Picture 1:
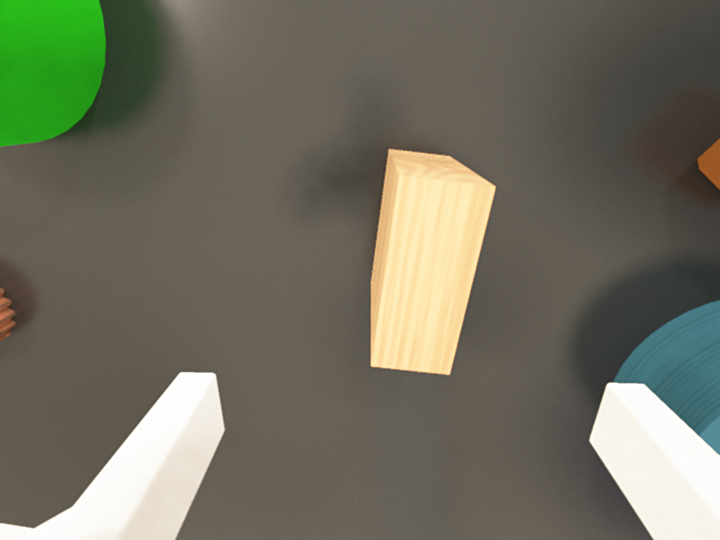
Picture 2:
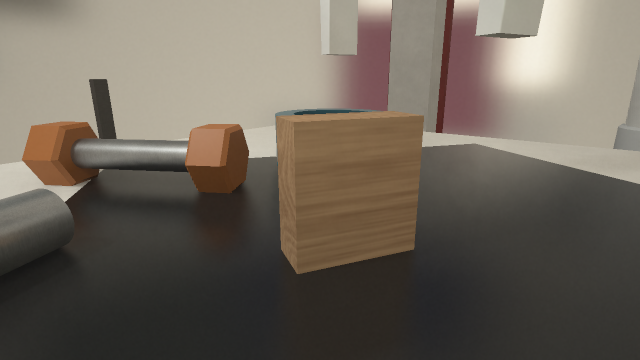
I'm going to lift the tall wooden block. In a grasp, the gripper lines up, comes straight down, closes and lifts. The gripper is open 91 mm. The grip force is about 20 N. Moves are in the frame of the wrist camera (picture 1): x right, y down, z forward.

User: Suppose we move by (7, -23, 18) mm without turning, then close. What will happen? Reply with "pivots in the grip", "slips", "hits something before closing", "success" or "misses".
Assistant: misses

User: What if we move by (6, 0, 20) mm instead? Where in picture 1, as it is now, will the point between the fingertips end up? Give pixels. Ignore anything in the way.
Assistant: (418, 384)

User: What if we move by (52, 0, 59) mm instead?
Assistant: (521, 355)

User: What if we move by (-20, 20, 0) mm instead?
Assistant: (323, 490)

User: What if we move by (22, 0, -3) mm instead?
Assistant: (504, 413)

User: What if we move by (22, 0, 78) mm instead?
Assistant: (435, 346)

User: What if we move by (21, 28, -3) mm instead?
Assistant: (496, 533)
